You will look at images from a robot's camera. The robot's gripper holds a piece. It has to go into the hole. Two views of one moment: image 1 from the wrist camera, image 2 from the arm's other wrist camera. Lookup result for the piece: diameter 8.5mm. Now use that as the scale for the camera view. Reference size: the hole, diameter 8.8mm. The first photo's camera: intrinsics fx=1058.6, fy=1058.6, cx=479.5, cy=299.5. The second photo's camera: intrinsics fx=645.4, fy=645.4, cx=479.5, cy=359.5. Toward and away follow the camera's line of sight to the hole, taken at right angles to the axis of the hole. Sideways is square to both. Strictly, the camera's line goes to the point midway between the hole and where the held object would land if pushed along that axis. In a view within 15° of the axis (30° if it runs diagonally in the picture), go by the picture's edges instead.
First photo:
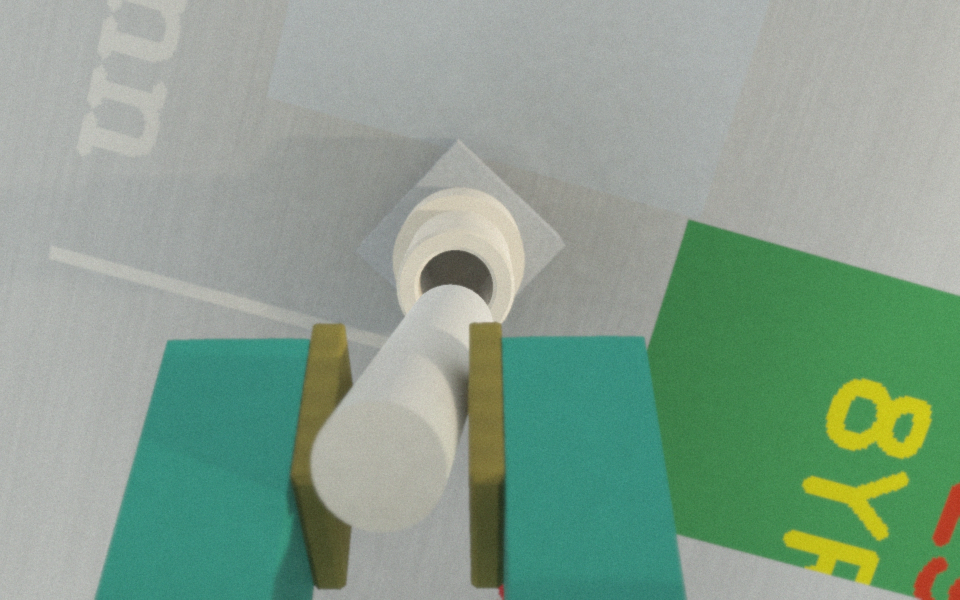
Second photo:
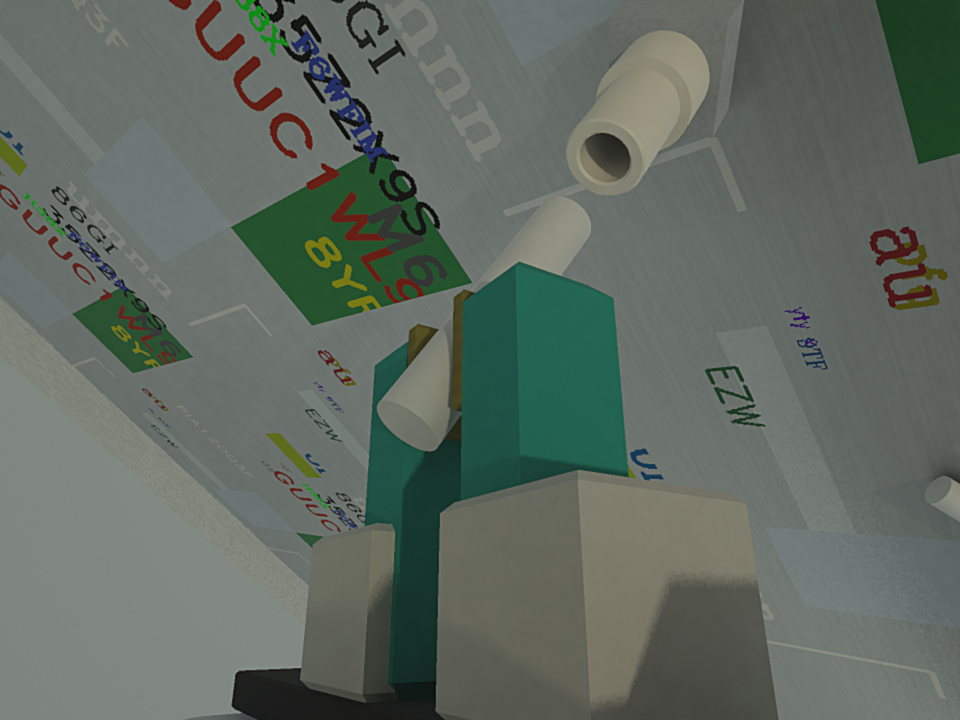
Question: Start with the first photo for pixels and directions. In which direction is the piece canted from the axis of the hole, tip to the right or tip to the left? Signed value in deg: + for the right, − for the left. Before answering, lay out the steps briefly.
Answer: Tip at (450, 326)
30 mm back along its center line: (406, 413)
If it were straight, that would be at (440, 415)
The difference has a component of 34.2 px to the left
At about 13.87 px/mm, that's 34.2 / 13.87 = 2.5 mm
Its back end leans asin(2.5 / 30) = 5° that way, so its tip points to the right
So: 5
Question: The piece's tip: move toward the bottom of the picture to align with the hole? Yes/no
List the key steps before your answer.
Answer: Tip at (450, 326), hole at (455, 287)
Gap along the axis ≈ 17.8 mm
Pushed straight in, it lands at (454, 294)
Its miss has a component of 6.4 px toward the bottom of the picture
Scale that way ≈ 8.46 px/mm
Offset = 6.4 / 8.46 = 0.8 mm
So: No
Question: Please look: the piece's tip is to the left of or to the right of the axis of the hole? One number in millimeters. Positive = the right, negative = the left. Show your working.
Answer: Tip at (450, 326), hole at (455, 287)
Gap along the axis ≈ 17.8 mm
Pushed straight in, it lands at (454, 294)
Its miss has a component of 1.0 px to the left
Scale that way ≈ 8.6 px/mm
Offset = 1.0 / 8.6 = 0.1 mm
So: -0.1
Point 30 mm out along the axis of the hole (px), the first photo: (448, 347)
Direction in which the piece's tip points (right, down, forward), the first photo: [0.08, -0.18, 0.98]
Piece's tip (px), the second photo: (564, 221)
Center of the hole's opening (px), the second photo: (603, 159)
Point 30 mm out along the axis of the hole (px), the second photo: (527, 264)
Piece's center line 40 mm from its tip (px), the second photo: (413, 417)
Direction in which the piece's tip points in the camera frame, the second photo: [0.51, -0.68, 0.52]
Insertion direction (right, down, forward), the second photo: [0.46, -0.66, 0.59]
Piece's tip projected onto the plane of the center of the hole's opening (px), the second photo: (606, 163)
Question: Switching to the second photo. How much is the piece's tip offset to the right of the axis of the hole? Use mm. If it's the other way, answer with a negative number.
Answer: 0.7
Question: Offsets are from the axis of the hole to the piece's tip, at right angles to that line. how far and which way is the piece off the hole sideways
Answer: 0.7 mm right
